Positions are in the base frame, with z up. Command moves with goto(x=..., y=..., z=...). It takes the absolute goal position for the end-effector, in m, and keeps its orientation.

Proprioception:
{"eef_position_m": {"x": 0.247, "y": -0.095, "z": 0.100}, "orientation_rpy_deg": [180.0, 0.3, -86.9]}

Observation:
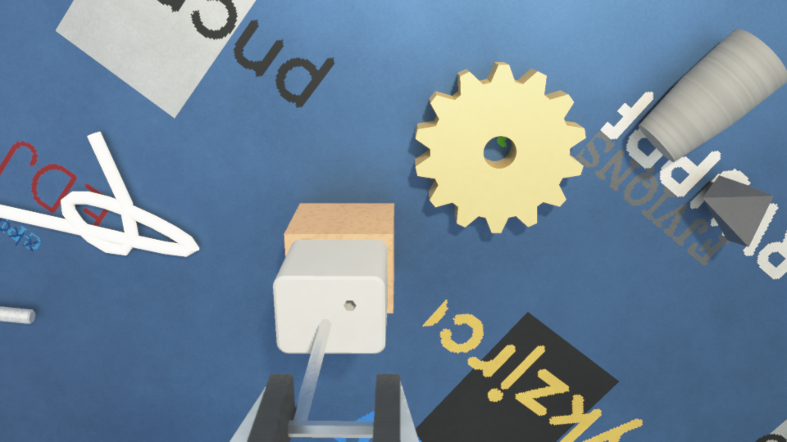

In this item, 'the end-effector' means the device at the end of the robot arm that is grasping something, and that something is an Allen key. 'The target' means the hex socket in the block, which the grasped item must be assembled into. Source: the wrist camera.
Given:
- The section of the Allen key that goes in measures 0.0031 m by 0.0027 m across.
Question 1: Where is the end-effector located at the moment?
{"x": 0.247, "y": -0.095, "z": 0.100}
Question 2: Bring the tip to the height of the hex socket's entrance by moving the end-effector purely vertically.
goto(x=0.247, y=-0.095, z=0.096)
